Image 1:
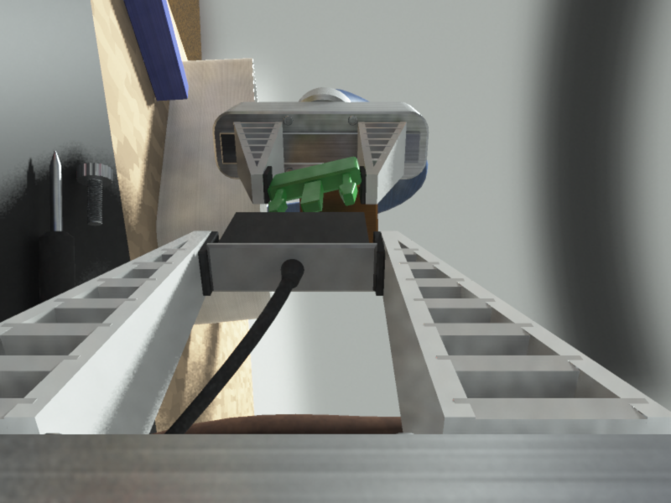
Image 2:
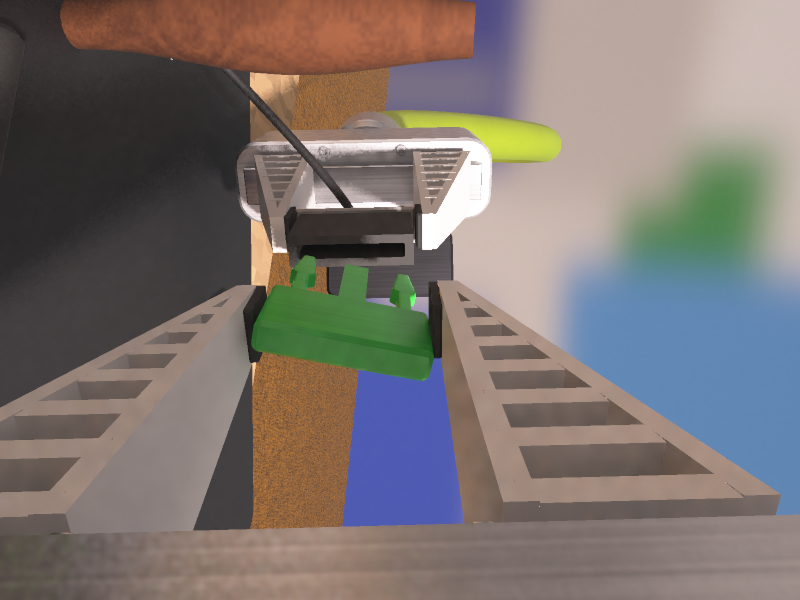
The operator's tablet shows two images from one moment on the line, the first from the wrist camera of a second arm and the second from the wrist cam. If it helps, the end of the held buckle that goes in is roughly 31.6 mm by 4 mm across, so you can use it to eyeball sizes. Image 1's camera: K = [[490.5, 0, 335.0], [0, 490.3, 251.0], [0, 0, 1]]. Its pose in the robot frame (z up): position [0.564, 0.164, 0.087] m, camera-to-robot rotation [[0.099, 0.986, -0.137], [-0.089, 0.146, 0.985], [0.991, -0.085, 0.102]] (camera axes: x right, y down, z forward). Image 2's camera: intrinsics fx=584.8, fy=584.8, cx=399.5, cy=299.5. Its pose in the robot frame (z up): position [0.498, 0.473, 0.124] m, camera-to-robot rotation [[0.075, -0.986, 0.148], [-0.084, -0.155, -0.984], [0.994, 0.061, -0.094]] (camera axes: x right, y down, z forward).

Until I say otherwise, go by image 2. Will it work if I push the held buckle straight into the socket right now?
No. Turn the held buckle 13° counterclockwise, as seen from its rear end. Shift the held buckle 2.3 mm left. Then push it straight in.

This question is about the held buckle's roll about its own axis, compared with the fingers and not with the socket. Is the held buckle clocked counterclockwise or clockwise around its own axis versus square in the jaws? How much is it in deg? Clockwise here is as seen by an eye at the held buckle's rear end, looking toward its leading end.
13° clockwise
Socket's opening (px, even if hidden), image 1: (300, 227)
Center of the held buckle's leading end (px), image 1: (311, 207)
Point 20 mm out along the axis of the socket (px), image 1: (304, 206)
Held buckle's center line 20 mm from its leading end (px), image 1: (313, 190)
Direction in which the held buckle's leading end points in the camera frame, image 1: [0.00, 0.39, -0.92]
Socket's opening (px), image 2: (351, 251)
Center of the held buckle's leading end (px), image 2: (355, 272)
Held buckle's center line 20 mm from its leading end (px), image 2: (351, 301)
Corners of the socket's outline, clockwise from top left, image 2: (296, 245), (405, 242), (405, 256), (297, 259)
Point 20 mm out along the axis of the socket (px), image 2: (346, 274)
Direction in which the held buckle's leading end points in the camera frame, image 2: [-0.02, -0.38, 0.92]
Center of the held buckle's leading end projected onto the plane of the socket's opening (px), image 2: (358, 251)
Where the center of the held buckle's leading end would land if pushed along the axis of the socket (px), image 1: (308, 227)
